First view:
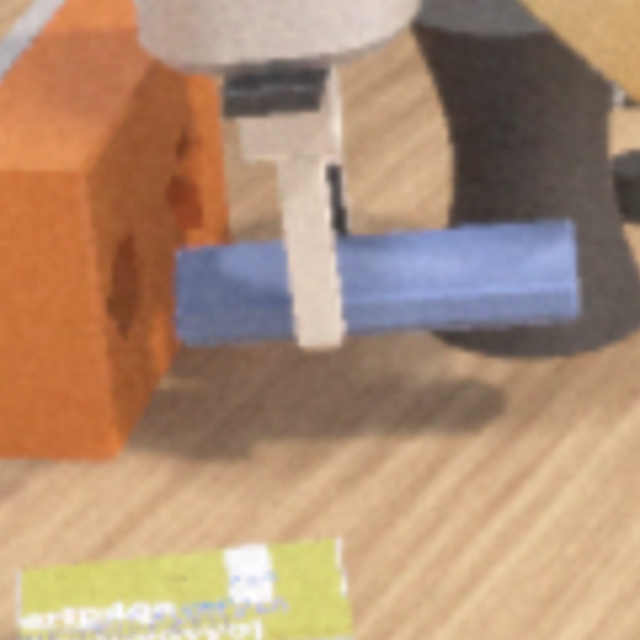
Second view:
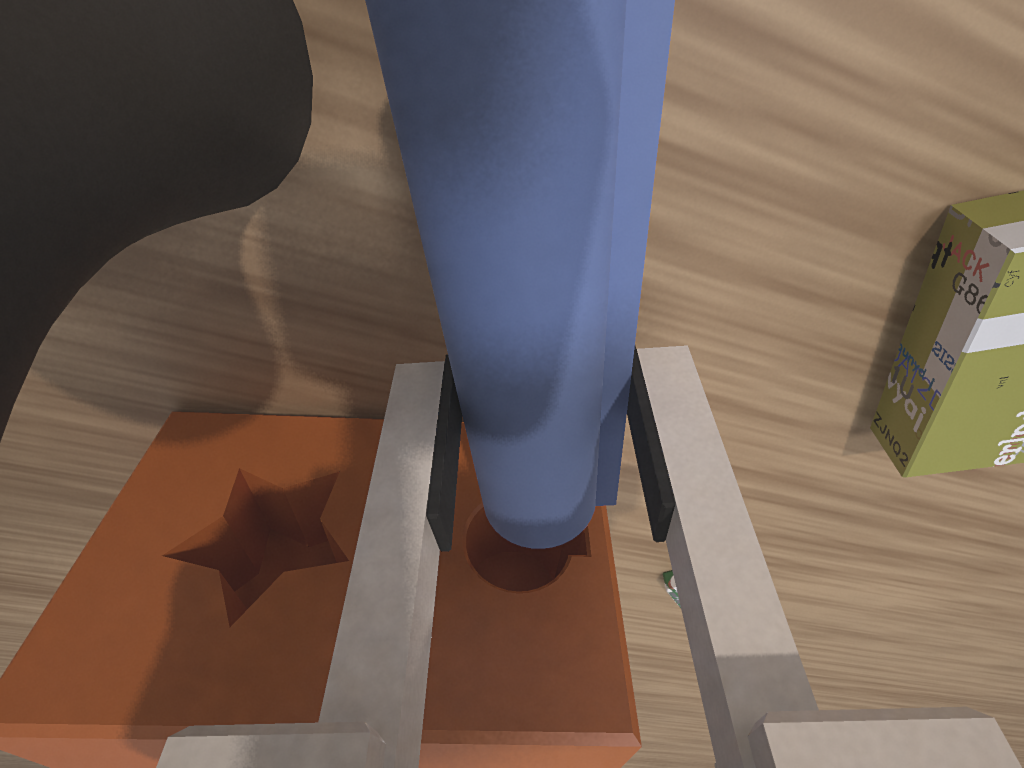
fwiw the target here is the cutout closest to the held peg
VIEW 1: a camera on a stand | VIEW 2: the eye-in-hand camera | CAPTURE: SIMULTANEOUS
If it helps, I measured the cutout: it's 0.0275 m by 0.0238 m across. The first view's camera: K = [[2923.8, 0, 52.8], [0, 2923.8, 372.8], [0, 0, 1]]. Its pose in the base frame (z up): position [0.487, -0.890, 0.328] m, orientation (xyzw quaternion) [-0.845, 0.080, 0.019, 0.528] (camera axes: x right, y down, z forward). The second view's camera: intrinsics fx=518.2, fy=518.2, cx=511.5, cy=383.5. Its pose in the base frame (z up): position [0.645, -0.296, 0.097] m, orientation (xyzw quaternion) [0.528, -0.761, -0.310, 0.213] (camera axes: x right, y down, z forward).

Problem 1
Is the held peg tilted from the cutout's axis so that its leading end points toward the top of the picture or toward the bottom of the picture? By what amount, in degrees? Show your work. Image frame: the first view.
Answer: Leading end at (182, 297)
50 mm back along its center line: (394, 283)
If it were straight, that would be at (391, 302)
The difference has a component of 19.2 px toward the top of the picture
At about 4.33 px/mm, that's 19.2 / 4.33 = 4.4 mm
Its rear end leans asin(4.4 / 50) = 5° that way, so its leading end points toward the bottom of the picture
So: down, 5°
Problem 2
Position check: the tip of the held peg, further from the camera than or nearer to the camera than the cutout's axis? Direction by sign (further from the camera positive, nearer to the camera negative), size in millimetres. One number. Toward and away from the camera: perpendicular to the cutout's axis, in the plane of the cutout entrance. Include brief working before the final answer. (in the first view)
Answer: The first view: leading end at (182, 297), cutout at (127, 285)
The second view: leading end at (539, 498), cutout at (518, 538)
Let g be the gap along the axis, d the offset away from the first view's camera, and s the offset downward in the first view
s ≈ 2.7 mm
In the first view it looks 13.1 mm out along the axis: 0.96 g + 0.29 d = 13.1
In the second view it looks 3.5 mm across the axis (right is positive): -0.94 d + 0.33 s = 3.5
Solving: g = 14.5 mm, d = -2.8 mm
So: -2.8
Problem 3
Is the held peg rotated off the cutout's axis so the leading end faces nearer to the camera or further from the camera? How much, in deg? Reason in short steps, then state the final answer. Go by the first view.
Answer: If it were straight, the held peg would be seen about 74° from end-on
It's seen about 81° from end-on
Its rear end leans 81 - 74 = 7° further from the camera, so its leading end points nearer to the camera
So: nearer, 7°
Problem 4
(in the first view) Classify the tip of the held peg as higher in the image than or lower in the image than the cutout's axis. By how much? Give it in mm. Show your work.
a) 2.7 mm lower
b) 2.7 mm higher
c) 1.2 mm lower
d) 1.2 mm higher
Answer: Leading end at (182, 297), cutout at (127, 285)
Gap along the axis ≈ 14.4 mm
Pushed straight in, it lands at (123, 296)
Its miss has a component of 11.4 px toward the bottom of the picture
Scale that way ≈ 4.21 px/mm
Offset = 11.4 / 4.21 = 2.7 mm
So: a
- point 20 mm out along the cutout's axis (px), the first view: (208, 286)
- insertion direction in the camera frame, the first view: [-0.95, -0.03, 0.31]
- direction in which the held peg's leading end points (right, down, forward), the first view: [-0.98, 0.06, 0.21]
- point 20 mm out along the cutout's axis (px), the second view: (524, 488)
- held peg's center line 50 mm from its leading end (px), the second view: (523, 310)
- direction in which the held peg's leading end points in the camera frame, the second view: [0.08, 0.69, 0.72]
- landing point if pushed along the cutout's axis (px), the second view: (533, 534)
